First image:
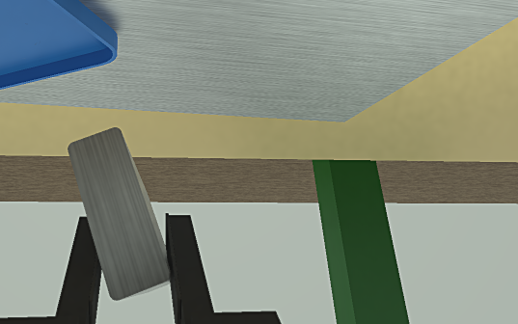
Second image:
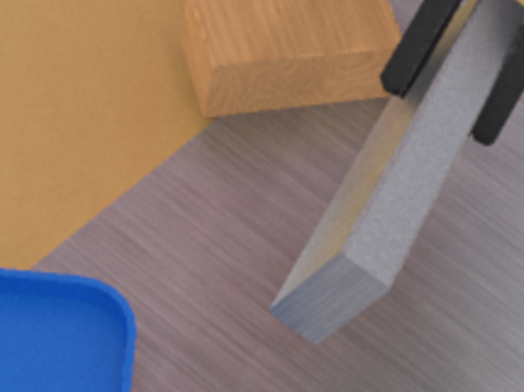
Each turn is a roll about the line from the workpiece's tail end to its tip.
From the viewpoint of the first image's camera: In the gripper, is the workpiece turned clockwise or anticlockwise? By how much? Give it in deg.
anticlockwise, 18.7 degrees

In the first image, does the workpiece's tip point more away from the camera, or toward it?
away

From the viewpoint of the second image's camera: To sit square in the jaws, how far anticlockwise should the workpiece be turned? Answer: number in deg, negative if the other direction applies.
18.7
